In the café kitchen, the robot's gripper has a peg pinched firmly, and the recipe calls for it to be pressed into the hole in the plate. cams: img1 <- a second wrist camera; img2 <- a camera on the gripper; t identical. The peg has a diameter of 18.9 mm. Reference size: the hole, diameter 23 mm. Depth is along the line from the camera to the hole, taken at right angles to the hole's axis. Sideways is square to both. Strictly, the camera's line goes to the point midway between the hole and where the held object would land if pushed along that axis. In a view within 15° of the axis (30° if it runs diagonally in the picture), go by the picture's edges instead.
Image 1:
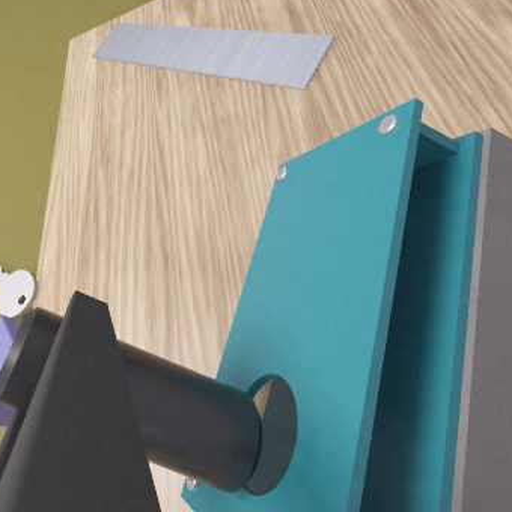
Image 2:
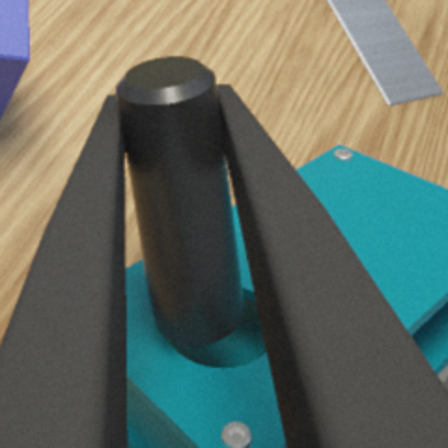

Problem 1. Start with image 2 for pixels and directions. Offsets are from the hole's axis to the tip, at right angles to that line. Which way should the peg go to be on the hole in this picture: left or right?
right

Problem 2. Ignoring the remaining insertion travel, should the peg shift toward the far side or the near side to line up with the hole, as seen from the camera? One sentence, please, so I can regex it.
It should shift toward the far side.

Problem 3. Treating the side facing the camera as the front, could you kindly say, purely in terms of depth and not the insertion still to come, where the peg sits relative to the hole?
In front of it

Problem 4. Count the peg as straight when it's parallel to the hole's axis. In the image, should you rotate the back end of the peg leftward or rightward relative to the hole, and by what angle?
Rightward, 4°

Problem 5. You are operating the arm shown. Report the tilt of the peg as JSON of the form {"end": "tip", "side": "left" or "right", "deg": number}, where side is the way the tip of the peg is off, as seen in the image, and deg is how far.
{"end": "tip", "side": "right", "deg": 4}
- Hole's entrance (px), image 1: [262, 430]
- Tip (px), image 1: [243, 442]
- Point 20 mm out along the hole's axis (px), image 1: [179, 391]
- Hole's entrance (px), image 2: [221, 322]
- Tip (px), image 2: [199, 317]
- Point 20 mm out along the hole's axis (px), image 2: [215, 236]
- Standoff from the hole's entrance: 2.1 mm
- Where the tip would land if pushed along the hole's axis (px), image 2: [199, 326]
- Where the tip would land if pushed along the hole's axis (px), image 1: [251, 446]

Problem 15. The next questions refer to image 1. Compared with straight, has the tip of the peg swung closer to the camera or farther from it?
closer
